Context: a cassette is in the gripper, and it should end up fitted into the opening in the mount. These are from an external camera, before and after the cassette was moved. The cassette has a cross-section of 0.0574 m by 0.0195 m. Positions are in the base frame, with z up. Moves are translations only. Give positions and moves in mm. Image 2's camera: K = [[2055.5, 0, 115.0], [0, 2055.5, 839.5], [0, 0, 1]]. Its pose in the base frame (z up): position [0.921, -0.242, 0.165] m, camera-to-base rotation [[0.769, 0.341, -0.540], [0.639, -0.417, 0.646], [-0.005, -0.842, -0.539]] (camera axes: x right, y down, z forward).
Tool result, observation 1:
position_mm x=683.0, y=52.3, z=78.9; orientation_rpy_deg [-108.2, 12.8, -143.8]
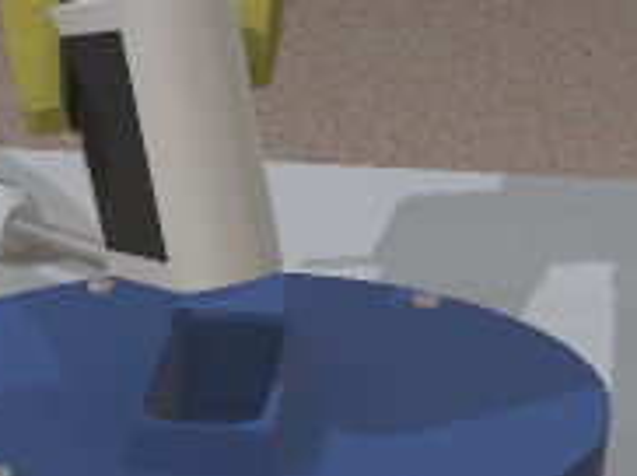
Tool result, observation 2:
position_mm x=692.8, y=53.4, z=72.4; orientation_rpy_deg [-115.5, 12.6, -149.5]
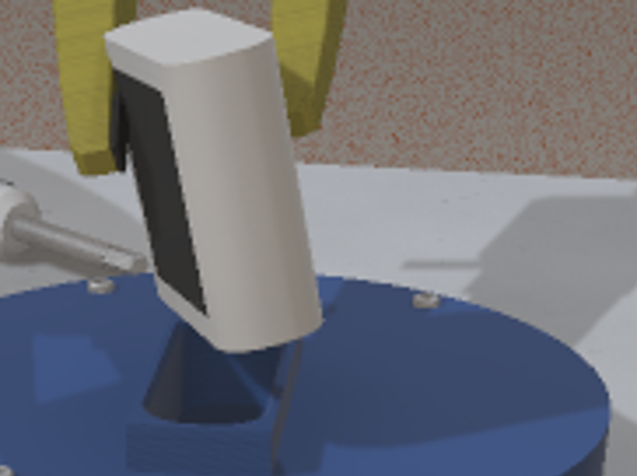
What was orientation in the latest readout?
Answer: [-115.5, 12.6, -149.5]
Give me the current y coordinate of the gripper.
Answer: 53.4
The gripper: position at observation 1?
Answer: x=683.0, y=52.3, z=78.9
